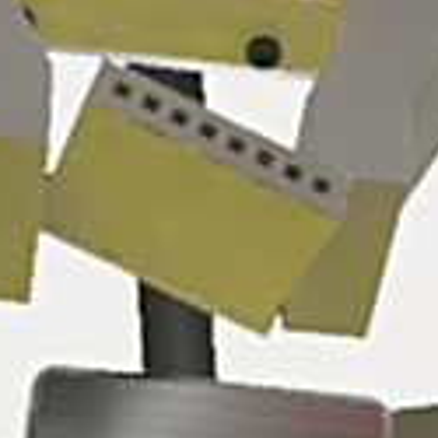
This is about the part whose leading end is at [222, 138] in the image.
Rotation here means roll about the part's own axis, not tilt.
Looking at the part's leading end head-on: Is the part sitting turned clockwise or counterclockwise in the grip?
Clockwise
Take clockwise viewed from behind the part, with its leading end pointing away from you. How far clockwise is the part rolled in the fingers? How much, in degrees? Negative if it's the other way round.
-18
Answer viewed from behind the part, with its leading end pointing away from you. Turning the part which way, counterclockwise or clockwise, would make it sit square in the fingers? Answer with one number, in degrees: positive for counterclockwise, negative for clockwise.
-18
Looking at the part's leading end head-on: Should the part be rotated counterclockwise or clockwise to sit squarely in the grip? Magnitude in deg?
18° counterclockwise
